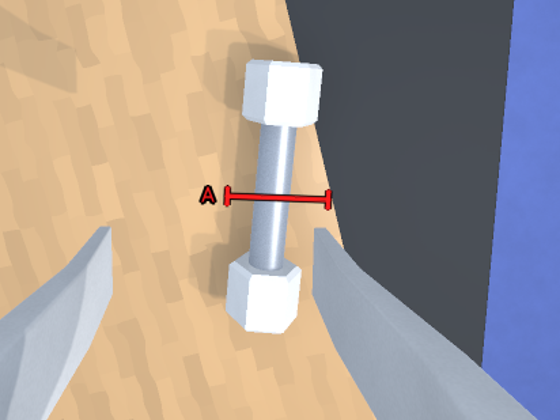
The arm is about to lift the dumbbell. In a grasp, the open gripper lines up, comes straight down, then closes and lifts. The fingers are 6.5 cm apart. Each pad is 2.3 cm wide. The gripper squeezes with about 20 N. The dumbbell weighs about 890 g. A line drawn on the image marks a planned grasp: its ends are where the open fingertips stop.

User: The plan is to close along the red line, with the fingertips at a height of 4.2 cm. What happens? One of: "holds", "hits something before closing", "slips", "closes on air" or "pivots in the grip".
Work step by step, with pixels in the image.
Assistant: Open fingertips: (227, 196) and (328, 199)
Way in: clear.
Between the pads: nothing. They close 0.8 cm short of it.
Answer: closes on air
